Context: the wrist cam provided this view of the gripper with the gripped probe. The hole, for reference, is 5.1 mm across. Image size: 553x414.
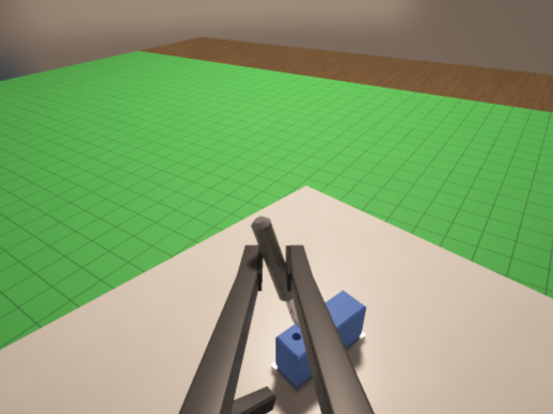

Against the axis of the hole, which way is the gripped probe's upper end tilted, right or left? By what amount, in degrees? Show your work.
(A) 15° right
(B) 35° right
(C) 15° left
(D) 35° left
Tip at [299, 327]
50 mm back along its center line: [272, 256]
If it were straight, that would be at [302, 253]
The difference has a component of 29.1 px left
At about 2.24 px/mm, that's 29.1 / 2.24 = 13.0 mm
Its upper end leans asin(13.0 / 50) = 15° that way, so its tip points right
Answer: C

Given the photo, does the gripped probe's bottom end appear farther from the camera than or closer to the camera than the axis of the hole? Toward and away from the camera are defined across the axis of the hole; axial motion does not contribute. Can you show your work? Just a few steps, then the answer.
Tip at [299, 327], hole at [296, 336]
Gap along the axis ≈ 11.9 mm
Pushed straight in, it lands at [298, 341]
Its miss has a component of 5.0 px closer to the camera
Scale that way ≈ 1.53 px/mm
Offset = 5.0 / 1.53 = 3.3 mm
Answer: Closer
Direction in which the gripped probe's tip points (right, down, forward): [0.28, 0.79, 0.54]
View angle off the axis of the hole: 38°
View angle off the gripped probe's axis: 41°
